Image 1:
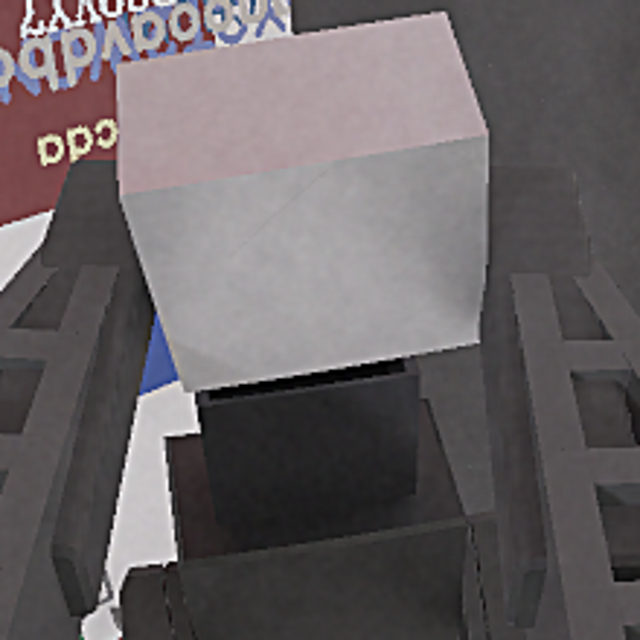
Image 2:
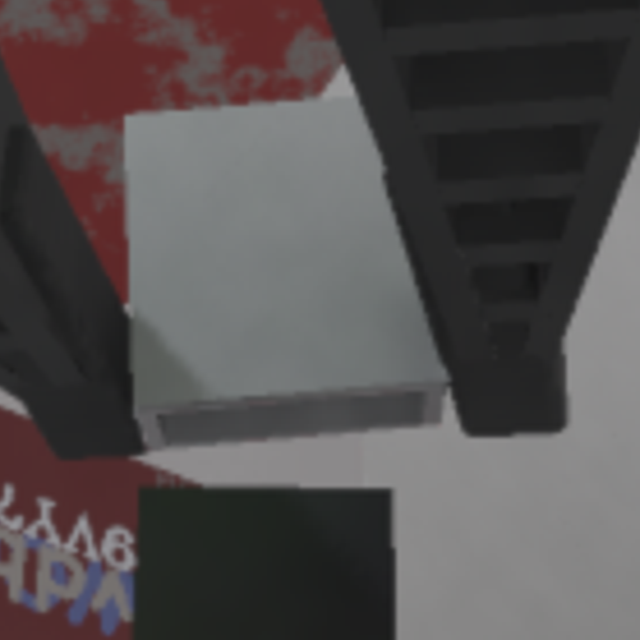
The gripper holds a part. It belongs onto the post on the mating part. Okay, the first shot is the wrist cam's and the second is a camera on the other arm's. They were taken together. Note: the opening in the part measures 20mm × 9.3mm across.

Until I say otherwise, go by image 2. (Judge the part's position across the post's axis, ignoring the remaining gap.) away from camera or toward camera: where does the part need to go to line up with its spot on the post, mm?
away from camera, 1 mm
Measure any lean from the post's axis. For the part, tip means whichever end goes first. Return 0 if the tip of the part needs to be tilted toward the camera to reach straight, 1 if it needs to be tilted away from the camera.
0
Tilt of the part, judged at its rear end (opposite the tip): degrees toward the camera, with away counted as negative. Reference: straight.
7°
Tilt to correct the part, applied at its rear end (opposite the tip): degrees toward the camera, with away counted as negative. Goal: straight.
-7°
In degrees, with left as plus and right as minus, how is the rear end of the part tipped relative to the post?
+5°
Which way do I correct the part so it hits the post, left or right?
left
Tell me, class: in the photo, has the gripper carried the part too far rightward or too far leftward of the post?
It has carried it too far rightward.
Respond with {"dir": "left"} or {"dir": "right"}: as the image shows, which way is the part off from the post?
{"dir": "right"}
